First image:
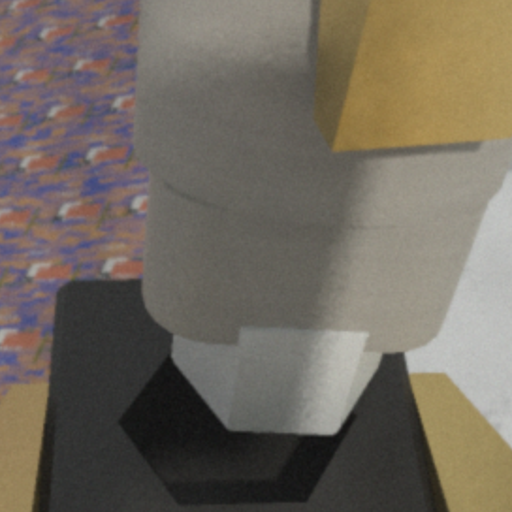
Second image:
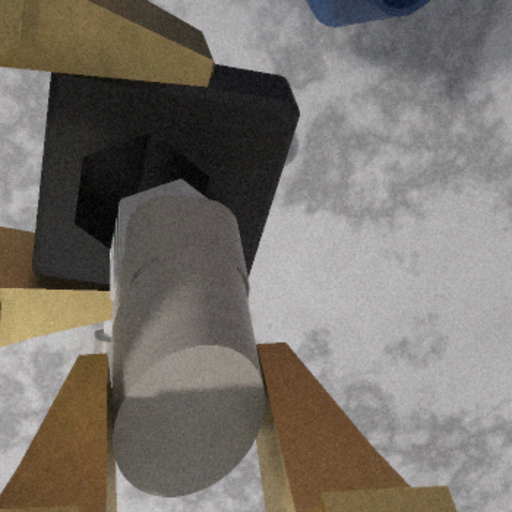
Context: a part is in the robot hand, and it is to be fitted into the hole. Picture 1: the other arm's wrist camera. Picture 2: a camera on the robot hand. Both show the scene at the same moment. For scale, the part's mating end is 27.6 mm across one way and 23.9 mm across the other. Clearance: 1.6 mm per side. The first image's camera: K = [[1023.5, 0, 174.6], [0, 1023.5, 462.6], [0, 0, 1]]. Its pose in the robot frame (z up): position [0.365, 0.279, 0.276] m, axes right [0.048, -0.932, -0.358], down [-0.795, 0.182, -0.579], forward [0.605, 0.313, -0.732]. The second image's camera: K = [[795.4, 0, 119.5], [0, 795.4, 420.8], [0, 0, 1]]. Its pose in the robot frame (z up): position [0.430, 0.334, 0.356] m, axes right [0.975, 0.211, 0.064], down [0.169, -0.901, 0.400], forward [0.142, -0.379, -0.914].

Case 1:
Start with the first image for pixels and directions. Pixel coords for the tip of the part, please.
[273, 369]

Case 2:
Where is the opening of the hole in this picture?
[237, 418]

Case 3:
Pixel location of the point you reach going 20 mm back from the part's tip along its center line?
[299, 248]

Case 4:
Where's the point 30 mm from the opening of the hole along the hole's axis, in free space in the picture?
[243, 238]

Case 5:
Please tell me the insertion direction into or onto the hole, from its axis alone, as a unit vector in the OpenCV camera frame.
[0.03, 0.61, 0.79]

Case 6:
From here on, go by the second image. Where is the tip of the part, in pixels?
[168, 230]

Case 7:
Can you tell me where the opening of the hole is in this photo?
[140, 200]

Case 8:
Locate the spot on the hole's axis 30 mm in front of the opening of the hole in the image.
[141, 275]

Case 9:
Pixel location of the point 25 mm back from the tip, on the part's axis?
[175, 305]

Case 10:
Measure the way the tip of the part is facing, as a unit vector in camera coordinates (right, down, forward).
[-0.02, -0.76, 0.65]

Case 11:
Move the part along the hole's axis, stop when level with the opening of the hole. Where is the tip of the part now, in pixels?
[167, 227]

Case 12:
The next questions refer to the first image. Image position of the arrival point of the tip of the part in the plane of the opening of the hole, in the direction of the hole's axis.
[273, 376]

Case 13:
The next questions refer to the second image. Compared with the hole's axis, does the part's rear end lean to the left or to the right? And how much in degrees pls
1° right

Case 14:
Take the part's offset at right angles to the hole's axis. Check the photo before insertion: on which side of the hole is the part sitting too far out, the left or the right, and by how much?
The right, 6 mm

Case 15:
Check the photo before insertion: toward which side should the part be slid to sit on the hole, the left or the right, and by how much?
The left, 6 mm

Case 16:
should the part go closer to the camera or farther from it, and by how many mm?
closer to the camera, 7 mm

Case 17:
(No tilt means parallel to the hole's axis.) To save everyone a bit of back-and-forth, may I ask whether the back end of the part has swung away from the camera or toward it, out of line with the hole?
Away

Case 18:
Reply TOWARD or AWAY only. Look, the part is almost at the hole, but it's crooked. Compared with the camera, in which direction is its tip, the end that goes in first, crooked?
TOWARD
